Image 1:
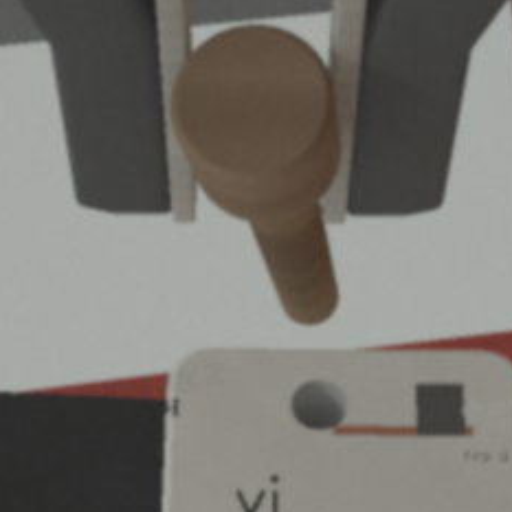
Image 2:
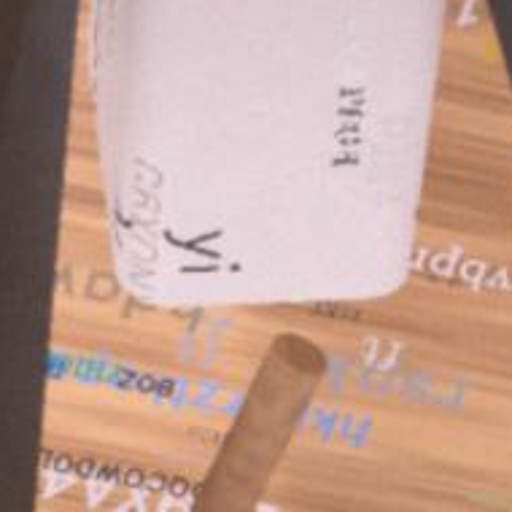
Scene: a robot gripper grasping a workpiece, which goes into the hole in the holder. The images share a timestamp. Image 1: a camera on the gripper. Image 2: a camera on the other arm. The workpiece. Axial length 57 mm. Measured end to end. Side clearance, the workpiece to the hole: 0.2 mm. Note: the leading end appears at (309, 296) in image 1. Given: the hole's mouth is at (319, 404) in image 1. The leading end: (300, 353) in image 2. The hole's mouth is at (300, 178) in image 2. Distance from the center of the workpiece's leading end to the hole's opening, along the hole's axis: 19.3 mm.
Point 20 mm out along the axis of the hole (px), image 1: (327, 305)
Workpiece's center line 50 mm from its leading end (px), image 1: (262, 136)
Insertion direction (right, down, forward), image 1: [0.00, 0.47, 0.88]
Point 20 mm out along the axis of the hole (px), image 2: (283, 346)
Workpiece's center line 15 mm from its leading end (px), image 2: (238, 476)
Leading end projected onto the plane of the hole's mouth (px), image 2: (318, 190)
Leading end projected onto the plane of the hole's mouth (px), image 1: (303, 393)
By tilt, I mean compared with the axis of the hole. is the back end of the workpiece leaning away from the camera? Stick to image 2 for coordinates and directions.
no
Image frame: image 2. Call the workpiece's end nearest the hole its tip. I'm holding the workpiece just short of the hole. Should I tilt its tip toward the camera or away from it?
Toward the camera.
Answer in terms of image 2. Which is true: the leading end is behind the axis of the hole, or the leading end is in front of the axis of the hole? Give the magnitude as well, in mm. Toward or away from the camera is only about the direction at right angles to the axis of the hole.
In front, 1.3 mm
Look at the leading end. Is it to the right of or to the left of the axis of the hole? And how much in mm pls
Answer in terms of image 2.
Right, 1.7 mm
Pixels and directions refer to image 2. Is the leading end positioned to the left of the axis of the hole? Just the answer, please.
No
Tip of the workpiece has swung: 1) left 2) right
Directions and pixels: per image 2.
2
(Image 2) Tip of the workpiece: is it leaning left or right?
Right.
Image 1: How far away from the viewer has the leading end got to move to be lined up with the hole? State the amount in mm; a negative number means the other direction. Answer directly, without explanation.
-1.2
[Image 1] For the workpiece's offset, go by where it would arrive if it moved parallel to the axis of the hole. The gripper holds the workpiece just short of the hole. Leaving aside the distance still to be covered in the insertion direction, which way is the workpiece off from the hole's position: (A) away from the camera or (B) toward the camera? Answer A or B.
A
